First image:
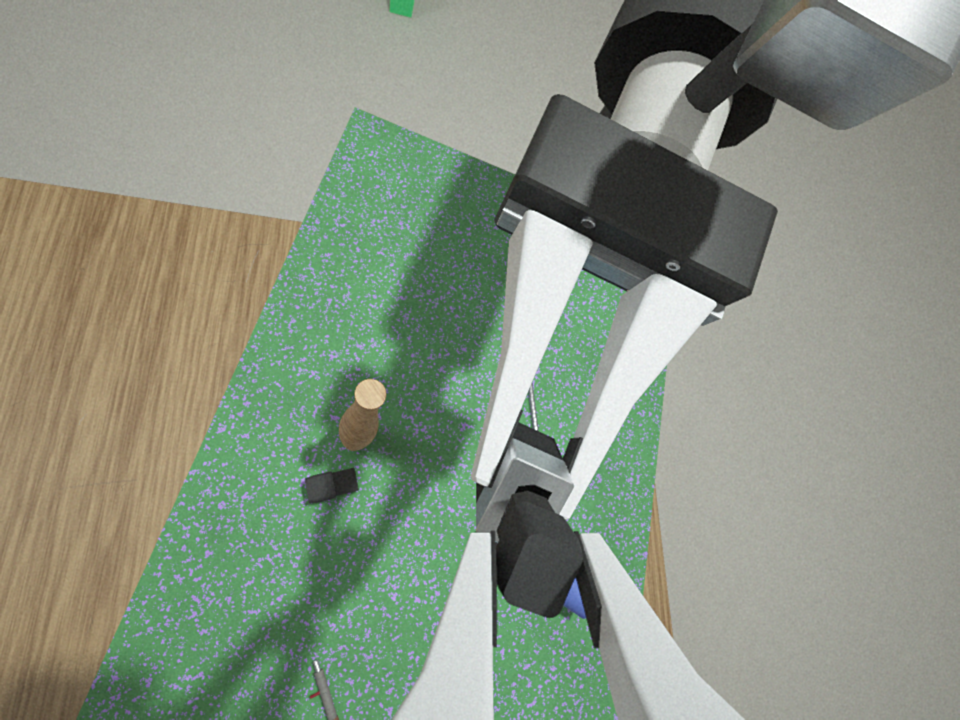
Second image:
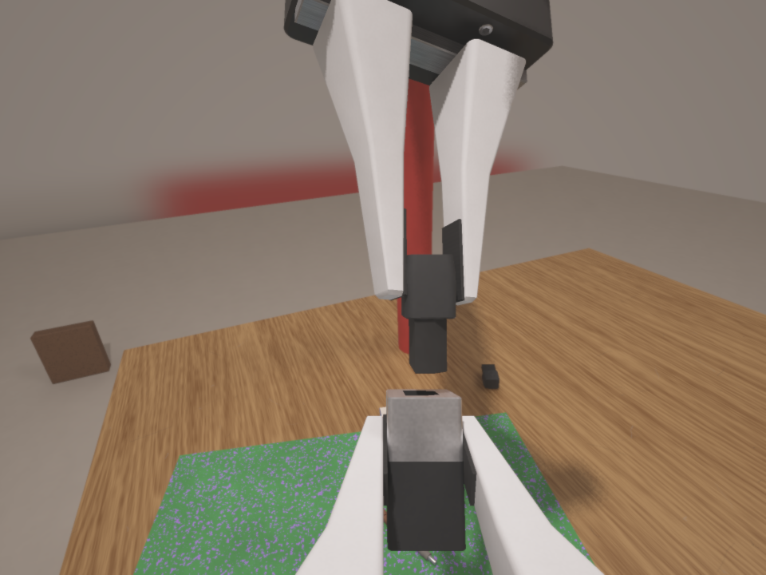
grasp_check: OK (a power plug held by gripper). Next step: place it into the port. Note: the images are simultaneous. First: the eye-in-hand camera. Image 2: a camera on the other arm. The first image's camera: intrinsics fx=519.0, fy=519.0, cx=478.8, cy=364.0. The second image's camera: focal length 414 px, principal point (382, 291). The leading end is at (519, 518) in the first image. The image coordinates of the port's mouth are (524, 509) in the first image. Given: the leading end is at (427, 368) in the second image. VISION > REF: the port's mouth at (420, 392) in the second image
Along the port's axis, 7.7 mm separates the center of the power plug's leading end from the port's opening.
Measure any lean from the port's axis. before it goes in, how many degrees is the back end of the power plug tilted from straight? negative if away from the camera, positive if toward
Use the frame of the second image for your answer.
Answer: +8°
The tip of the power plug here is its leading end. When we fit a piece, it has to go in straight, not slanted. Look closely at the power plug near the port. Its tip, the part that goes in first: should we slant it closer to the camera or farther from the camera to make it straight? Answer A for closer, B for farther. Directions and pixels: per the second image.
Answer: A
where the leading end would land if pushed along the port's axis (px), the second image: (428, 392)
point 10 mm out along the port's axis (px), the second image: (420, 361)
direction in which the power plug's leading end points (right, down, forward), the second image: [0.01, 1.00, 0.00]
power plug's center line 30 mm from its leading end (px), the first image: (538, 563)
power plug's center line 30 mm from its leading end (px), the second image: (426, 276)
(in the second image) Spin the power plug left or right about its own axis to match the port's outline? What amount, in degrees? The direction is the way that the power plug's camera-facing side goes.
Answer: left, 2 degrees
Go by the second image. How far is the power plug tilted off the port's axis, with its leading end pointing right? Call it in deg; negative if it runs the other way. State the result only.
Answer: 0
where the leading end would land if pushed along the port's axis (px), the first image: (517, 506)
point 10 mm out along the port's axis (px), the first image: (527, 525)
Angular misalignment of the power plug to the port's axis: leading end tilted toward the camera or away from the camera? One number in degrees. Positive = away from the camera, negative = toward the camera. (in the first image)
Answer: 7
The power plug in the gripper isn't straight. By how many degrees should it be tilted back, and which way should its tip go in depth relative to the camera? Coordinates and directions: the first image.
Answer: 7°, tip toward the camera
